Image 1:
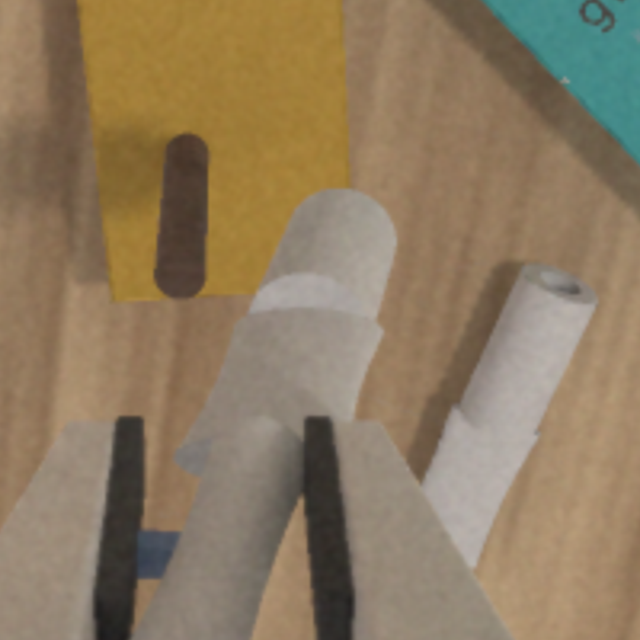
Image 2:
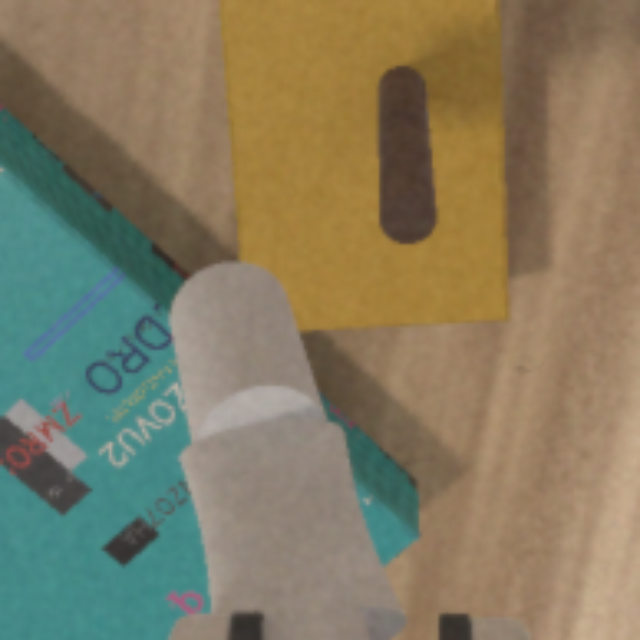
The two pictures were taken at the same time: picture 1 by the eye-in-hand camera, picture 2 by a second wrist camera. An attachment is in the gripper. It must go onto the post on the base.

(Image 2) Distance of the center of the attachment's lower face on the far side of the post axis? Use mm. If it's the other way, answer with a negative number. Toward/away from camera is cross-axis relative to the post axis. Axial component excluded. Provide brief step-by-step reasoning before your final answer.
Image 2: leading end at (229, 313), post at (408, 217)
Image 1: leading end at (341, 238), post at (180, 276)
Let g be the gap along the axis, d the offset away from image 2's camera, and s the offset to the right in image 2
s ≈ -16.0 mm
In image 2 it looks 8.0 mm out along the axis: 0.41 g + 0.91 d + 0.11 s = 8.0
In image 1 it looks -4.6 mm out along the axis: 0.42 g - 0.91 d + 0.01 s = -4.6
Solving: g = 6.4 mm, d = 7.8 mm
So: 7.8

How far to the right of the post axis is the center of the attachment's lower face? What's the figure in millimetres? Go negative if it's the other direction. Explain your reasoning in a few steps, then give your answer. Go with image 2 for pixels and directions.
Leading end at (229, 313), post at (408, 217)
Gap along the axis ≈ 6.4 mm
Pushed straight on, it lands at (235, 282)
Its miss has a component of 168.1 px left
Scale that way ≈ 10.51 px/mm
Offset = 168.1 / 10.51 = 16.0 mm
So: -16.0

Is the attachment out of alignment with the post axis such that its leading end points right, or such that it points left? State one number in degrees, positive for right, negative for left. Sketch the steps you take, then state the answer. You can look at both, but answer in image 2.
Leading end at (229, 313)
30 mm back along its center line: (277, 503)
If it were straight, that would be at (197, 497)
The difference has a component of 79.5 px right
At about 13.24 px/mm, that's 79.5 / 13.24 = 6.0 mm
Its back end leans asin(6.0 / 30) = 12° that way, so its leading end points left
So: -12

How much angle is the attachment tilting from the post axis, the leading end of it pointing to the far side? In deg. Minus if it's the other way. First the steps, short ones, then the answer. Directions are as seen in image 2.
If it were straight, the attachment would be seen about 27° from end-on
It's seen about 29° from end-on
Its back end leans 29 - 27 = 2° to the far side, so its leading end points to the near side
So: -2

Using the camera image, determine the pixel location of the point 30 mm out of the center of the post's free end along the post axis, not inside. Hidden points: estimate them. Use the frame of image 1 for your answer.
(171, 418)

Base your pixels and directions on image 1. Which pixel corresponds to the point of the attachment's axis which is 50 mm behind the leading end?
(248, 490)

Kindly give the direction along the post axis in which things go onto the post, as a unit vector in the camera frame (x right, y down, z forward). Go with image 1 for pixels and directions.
[0.00, -0.43, 0.90]

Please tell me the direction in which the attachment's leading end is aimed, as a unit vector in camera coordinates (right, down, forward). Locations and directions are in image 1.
[0.20, -0.39, 0.90]

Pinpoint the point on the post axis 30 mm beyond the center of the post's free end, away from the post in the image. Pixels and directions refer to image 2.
(415, 374)

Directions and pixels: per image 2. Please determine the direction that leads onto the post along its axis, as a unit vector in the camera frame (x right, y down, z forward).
[-0.02, -0.31, 0.95]

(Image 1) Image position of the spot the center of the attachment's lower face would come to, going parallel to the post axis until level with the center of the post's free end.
(337, 214)

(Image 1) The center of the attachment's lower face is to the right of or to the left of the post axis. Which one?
right

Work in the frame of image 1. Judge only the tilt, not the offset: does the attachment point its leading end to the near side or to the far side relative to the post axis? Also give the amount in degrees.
far side, 2°

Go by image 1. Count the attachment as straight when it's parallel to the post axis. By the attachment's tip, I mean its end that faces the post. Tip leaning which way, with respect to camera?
Away from the camera.
